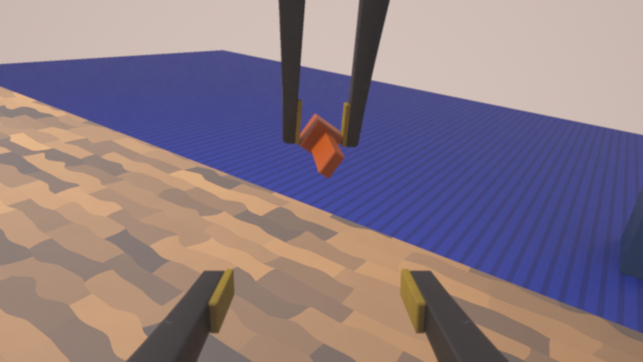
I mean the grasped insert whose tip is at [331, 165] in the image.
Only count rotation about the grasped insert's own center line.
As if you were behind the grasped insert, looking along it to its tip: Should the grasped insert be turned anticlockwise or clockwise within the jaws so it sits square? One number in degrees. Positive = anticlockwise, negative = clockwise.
-31

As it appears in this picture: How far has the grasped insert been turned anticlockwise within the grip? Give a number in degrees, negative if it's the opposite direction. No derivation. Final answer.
-31

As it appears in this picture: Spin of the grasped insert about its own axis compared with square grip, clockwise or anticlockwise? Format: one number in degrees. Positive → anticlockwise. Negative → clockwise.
-31
